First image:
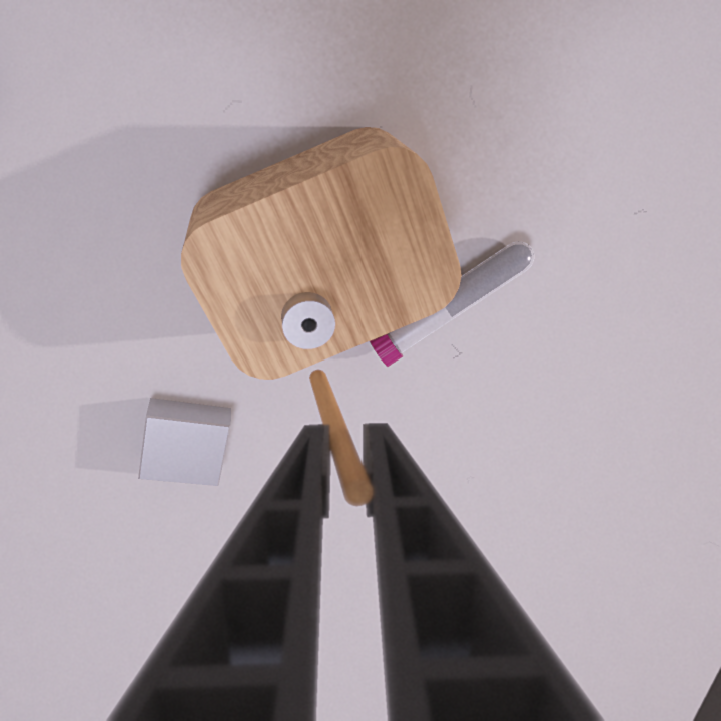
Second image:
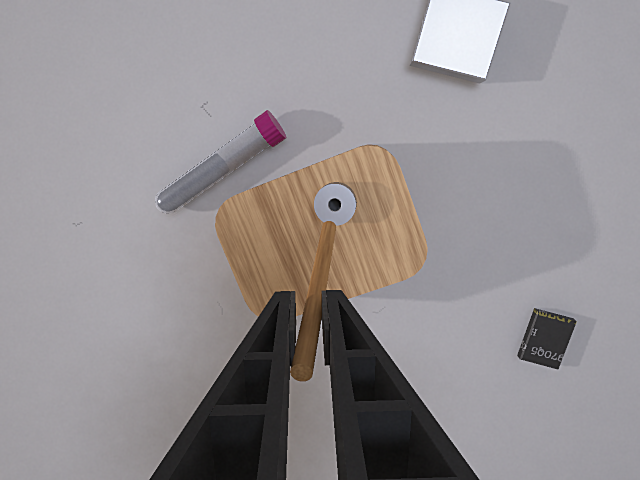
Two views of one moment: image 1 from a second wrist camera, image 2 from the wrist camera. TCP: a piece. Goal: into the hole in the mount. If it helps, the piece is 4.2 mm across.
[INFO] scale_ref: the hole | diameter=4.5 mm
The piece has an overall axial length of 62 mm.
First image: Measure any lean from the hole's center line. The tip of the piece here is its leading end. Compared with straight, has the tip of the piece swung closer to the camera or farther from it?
farther

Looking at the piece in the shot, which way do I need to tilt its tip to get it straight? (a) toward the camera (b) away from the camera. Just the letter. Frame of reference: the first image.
a

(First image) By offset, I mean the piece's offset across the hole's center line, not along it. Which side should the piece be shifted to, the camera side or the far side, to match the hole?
The far side, 2 mm.

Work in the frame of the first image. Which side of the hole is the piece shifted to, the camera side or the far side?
The camera side, 2 mm.

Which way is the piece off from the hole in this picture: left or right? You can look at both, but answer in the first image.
left
